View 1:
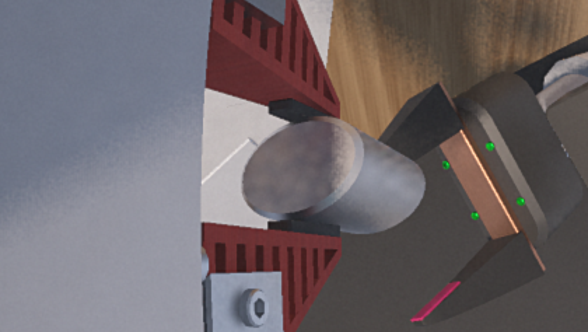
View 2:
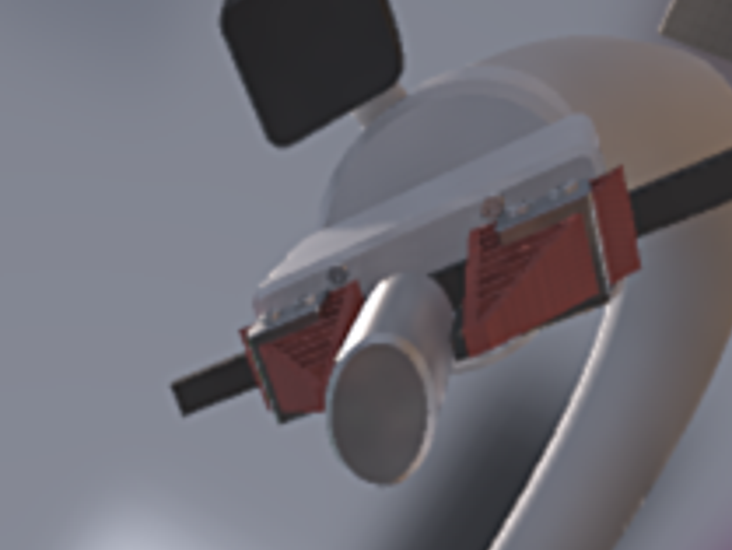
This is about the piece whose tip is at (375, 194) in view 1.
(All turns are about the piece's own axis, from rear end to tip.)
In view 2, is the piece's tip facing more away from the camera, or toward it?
Toward

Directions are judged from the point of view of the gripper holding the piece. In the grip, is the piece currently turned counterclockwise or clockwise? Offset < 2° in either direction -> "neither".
Counterclockwise
